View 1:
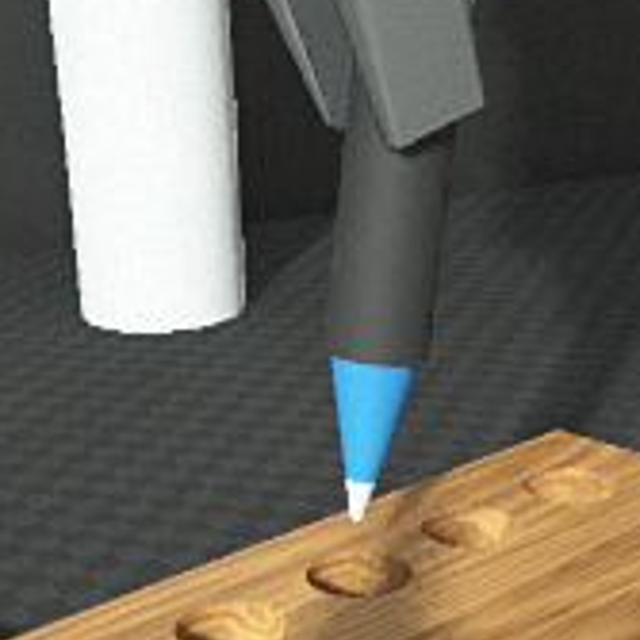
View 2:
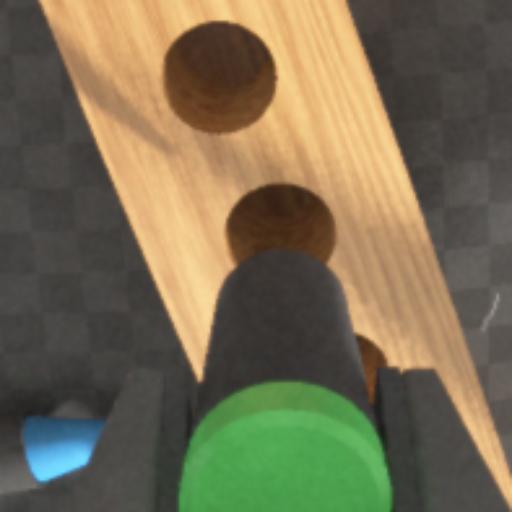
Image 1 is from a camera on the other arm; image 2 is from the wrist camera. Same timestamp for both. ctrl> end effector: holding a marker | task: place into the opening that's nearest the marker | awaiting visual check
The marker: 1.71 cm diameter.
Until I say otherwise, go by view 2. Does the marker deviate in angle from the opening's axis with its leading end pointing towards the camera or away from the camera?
Away

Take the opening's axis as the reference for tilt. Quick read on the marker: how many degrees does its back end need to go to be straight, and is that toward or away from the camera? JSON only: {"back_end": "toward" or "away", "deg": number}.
{"back_end": "away", "deg": 8}

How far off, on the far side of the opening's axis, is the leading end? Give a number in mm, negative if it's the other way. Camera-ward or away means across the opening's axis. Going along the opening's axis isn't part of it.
0
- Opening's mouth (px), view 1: (359, 574)
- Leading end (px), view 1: (356, 519)
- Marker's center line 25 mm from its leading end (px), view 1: (373, 374)
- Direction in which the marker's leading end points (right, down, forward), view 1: [-0.09, 0.95, 0.30]
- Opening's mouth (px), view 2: (280, 235)
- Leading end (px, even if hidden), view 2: (280, 259)
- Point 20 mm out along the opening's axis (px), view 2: (283, 284)
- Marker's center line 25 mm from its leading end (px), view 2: (281, 304)
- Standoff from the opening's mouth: 10 mm
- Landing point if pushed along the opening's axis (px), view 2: (278, 236)
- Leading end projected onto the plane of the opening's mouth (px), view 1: (357, 573)

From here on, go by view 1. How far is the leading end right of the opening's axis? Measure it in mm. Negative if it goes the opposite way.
0
